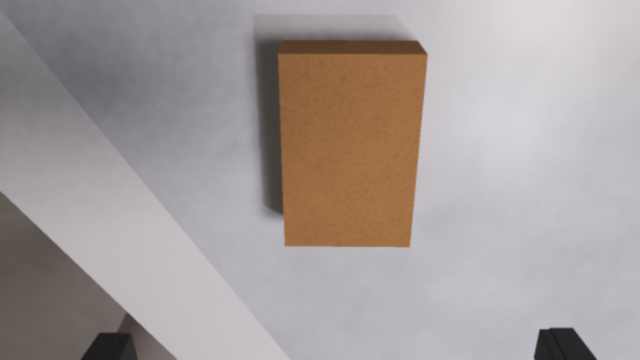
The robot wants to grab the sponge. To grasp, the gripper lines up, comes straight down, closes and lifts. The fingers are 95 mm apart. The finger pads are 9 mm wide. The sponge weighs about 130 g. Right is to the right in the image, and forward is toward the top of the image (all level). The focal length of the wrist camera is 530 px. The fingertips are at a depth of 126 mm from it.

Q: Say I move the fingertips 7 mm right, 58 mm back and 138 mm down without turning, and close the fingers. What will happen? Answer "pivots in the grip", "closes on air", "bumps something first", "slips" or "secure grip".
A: secure grip

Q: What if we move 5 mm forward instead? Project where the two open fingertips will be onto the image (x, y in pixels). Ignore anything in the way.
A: [132, 331] and [539, 327]

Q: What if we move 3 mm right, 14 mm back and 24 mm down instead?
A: [178, 322] and [506, 318]

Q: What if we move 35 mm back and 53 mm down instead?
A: [198, 310] and [464, 307]

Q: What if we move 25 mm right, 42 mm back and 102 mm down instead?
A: [278, 250] and [493, 247]

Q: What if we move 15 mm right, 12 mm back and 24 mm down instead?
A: [219, 316] and [549, 312]
